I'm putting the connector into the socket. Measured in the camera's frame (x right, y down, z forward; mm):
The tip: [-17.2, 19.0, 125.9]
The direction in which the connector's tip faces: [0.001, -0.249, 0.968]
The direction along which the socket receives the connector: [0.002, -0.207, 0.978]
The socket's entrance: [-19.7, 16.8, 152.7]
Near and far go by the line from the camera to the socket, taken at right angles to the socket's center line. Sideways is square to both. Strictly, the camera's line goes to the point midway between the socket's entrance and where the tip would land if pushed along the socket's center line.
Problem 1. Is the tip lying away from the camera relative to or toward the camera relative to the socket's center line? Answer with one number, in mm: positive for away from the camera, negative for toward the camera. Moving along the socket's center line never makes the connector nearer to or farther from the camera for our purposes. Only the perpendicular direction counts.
-4
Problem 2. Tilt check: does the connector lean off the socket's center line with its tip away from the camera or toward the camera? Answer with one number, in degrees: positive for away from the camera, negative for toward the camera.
-2
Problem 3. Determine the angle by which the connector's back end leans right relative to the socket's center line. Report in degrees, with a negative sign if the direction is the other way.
1
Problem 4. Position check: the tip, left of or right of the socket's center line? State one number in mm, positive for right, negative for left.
1
